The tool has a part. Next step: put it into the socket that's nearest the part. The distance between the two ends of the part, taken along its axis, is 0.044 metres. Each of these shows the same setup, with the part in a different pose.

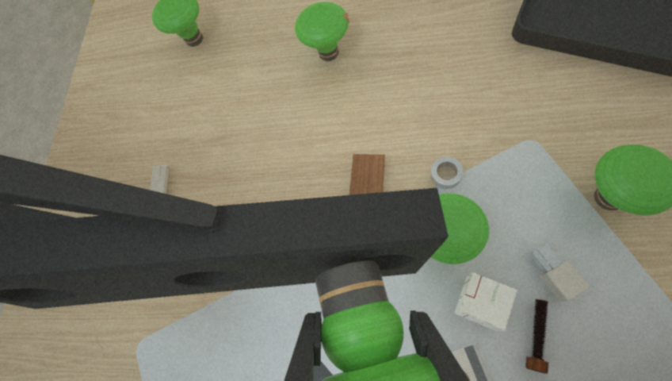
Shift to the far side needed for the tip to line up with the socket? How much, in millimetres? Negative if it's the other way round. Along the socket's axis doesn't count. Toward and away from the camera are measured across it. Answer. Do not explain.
11

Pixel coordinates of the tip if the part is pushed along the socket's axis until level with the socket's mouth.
(345, 260)

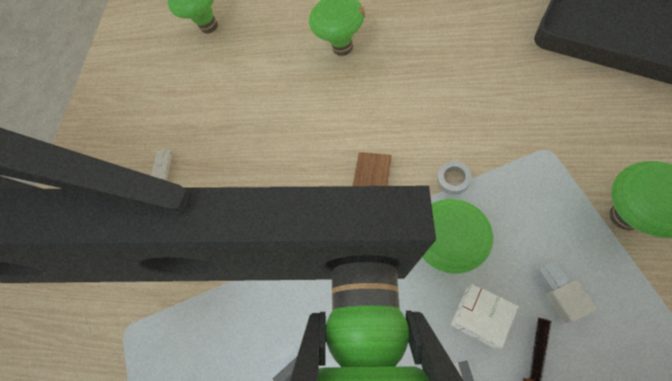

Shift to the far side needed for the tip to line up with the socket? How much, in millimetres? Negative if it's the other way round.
0

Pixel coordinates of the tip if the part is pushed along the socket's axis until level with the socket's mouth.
(363, 265)

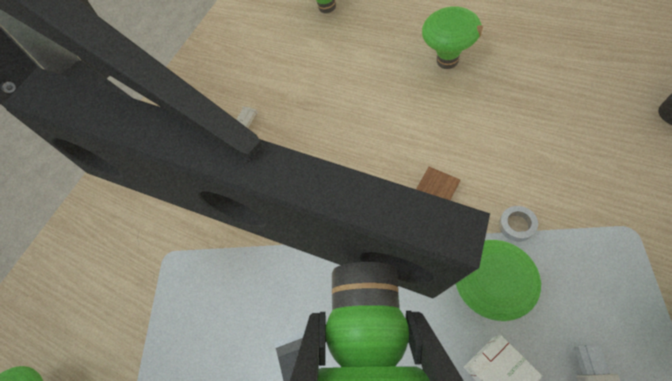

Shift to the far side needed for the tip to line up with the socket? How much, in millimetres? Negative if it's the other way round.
0

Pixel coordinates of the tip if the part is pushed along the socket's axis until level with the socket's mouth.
(367, 259)

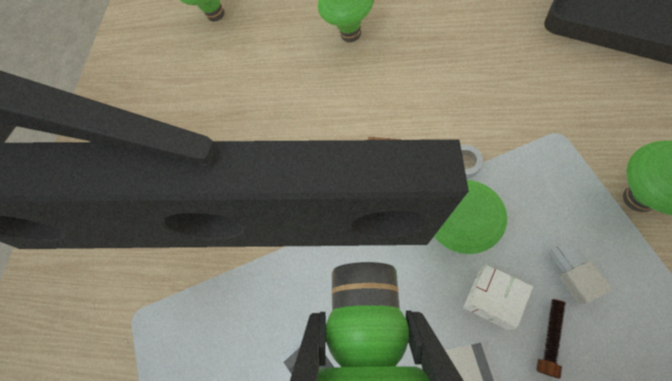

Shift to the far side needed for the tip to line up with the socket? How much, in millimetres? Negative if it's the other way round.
-6

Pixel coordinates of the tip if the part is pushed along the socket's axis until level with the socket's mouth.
(362, 233)

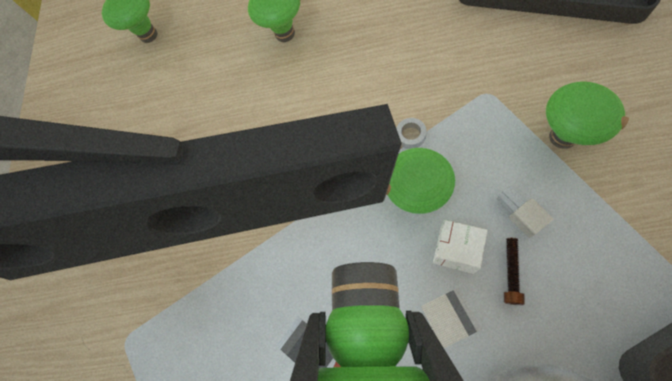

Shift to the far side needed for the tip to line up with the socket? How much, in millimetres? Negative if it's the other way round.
5

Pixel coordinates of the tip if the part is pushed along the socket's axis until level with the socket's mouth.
(341, 183)

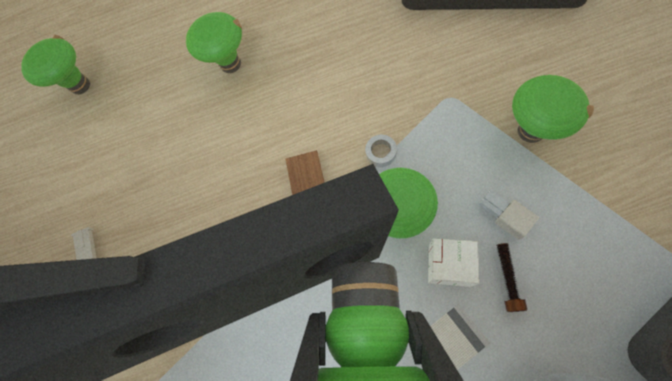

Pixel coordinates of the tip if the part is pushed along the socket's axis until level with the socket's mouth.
(356, 253)

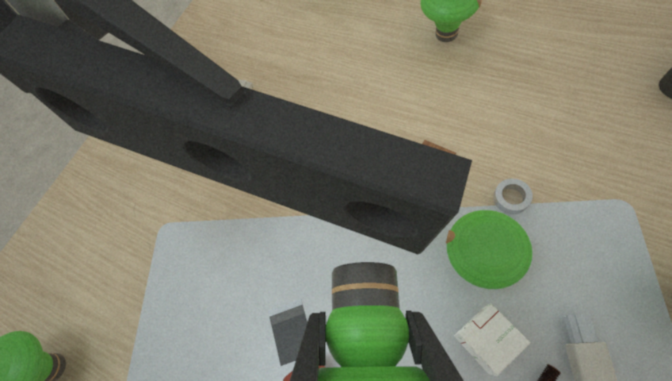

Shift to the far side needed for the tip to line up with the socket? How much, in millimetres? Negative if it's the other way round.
-6

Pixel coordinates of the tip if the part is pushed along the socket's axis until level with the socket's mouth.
(378, 227)

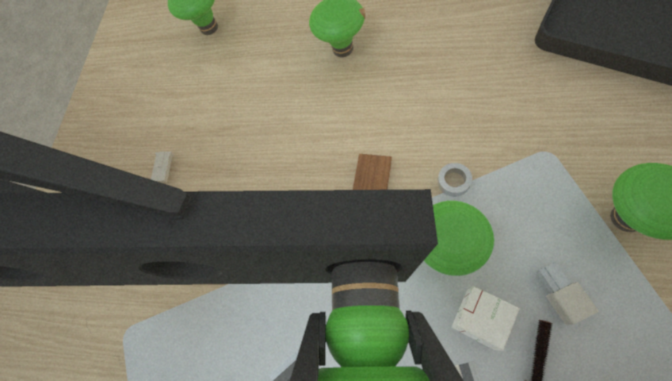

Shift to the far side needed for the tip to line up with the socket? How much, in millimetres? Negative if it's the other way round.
0

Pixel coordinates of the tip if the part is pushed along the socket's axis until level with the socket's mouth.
(363, 269)
